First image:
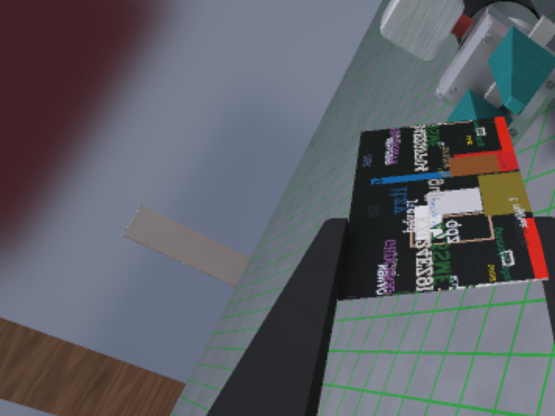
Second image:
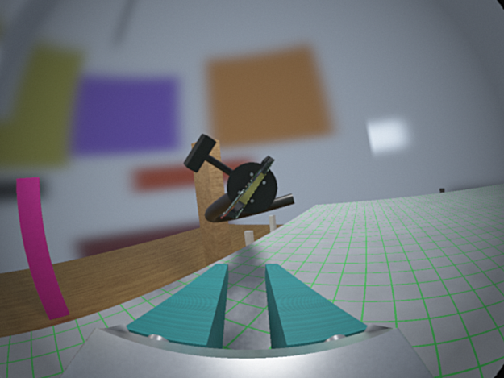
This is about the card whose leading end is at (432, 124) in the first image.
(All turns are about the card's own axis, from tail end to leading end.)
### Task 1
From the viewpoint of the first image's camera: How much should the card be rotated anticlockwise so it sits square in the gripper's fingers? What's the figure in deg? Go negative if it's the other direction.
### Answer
-5
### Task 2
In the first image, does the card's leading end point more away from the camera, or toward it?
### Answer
away
